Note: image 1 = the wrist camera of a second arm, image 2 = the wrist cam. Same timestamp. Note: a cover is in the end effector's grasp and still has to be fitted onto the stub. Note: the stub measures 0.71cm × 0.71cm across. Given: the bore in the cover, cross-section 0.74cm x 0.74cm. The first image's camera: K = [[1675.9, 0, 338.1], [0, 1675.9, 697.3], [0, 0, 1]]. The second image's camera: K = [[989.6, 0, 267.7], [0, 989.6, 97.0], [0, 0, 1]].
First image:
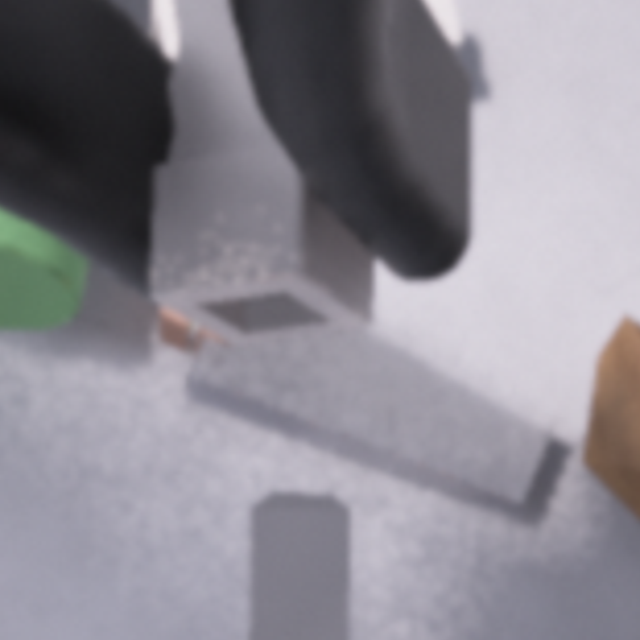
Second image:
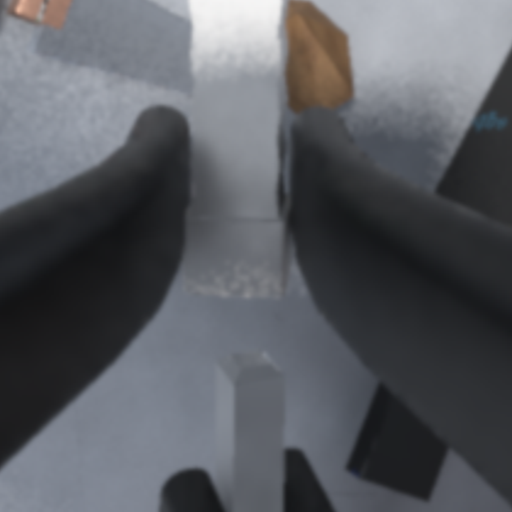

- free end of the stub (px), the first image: (301, 497)
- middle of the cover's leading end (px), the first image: (264, 313)
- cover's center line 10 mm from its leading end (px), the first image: (267, 179)
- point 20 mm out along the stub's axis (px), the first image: (304, 230)
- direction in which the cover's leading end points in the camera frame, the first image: [-0.02, 1.00, -0.09]
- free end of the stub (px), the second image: (250, 359)
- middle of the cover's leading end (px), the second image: (239, 279)
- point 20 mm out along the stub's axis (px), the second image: (252, 214)
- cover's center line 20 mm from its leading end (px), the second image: (240, 122)
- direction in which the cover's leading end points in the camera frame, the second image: [-0.01, 0.99, 0.17]
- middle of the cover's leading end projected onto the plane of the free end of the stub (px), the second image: (238, 373)
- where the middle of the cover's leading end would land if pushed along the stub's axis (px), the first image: (261, 489)
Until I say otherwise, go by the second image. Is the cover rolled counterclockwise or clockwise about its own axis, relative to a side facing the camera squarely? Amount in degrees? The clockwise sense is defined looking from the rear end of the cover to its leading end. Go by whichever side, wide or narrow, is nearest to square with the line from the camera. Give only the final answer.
clockwise, 7.4 degrees
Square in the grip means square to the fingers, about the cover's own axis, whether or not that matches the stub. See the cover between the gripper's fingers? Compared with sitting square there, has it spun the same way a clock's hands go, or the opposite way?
It has spun the same way as a clock's hands, by 7.4°.
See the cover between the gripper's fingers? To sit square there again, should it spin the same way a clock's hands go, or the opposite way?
It should spin the opposite way to a clock's hands, by 7.4°.
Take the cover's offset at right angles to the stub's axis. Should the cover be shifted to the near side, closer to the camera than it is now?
No
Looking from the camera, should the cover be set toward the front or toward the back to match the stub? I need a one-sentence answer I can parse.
It should be set toward the back.
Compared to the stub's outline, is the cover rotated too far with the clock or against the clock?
with
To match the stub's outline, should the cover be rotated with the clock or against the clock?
against
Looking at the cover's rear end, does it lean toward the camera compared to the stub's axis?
no
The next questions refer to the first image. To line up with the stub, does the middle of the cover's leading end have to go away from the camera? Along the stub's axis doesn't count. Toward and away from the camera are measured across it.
yes
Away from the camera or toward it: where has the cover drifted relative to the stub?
Toward it
